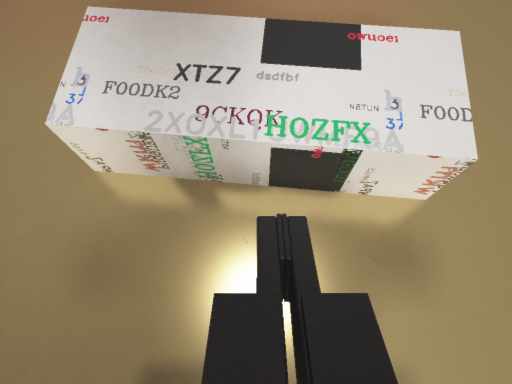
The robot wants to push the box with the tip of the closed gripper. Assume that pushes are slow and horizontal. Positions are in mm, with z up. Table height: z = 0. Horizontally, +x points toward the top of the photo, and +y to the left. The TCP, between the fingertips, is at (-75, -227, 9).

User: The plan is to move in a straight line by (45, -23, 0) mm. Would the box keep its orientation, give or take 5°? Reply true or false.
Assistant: false

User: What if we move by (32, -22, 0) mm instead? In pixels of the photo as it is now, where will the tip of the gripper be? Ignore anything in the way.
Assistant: (330, 160)

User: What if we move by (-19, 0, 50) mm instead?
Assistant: (294, 261)
